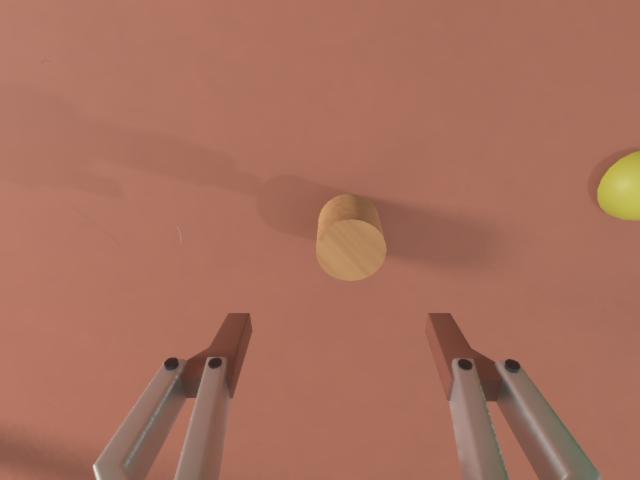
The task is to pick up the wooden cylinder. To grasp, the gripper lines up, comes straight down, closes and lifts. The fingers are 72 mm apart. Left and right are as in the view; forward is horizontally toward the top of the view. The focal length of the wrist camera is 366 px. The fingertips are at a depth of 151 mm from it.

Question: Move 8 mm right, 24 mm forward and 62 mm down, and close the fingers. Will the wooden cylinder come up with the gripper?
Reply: No

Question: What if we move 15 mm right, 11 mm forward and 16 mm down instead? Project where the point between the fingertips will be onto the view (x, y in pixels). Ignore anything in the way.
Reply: (372, 279)

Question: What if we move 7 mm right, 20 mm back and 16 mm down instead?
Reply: (351, 332)

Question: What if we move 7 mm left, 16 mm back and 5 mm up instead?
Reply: (319, 358)

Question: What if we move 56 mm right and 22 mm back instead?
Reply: (464, 365)
